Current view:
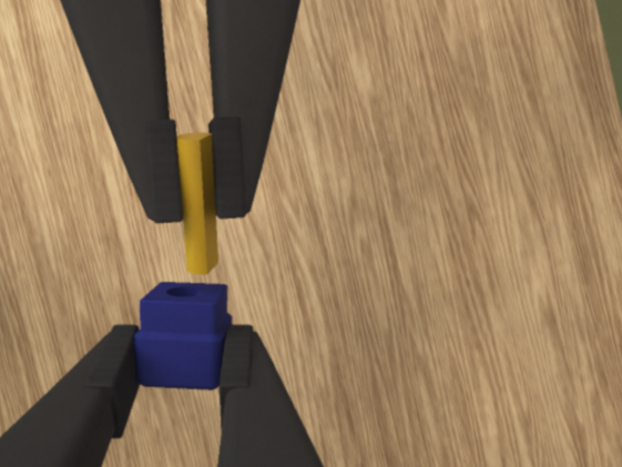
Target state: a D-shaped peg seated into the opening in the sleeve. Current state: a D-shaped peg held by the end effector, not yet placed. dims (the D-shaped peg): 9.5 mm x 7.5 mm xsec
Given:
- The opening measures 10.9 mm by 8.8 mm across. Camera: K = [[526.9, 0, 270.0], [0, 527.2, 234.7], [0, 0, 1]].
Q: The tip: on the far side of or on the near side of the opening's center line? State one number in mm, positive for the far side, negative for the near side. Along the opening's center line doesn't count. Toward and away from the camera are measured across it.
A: -1.6

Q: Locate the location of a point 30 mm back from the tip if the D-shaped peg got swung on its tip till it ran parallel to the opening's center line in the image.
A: [203, 157]

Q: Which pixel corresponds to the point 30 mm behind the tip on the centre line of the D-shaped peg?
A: [197, 160]

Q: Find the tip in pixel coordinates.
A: [204, 267]

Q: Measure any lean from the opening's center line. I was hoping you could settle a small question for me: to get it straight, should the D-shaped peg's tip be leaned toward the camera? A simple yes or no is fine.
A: Yes

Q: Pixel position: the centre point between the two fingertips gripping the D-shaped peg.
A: [199, 217]

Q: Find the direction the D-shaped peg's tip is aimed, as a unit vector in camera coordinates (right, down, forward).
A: [0.01, 0.93, 0.37]

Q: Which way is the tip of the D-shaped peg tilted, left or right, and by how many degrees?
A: Right, 3 degrees

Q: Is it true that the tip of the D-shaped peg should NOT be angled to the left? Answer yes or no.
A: no

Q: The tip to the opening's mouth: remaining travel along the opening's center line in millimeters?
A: 7.2 mm

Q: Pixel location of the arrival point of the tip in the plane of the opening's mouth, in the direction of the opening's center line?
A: [204, 292]

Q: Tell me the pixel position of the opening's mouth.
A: [186, 291]

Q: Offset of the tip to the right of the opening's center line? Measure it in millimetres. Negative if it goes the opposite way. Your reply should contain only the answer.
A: +5.0

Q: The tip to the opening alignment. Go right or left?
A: Left

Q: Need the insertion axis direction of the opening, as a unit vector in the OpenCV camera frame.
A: [-0.02, 0.99, 0.16]

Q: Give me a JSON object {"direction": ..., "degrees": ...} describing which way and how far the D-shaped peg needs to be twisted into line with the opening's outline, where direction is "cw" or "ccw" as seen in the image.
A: {"direction": "ccw", "degrees": 13}
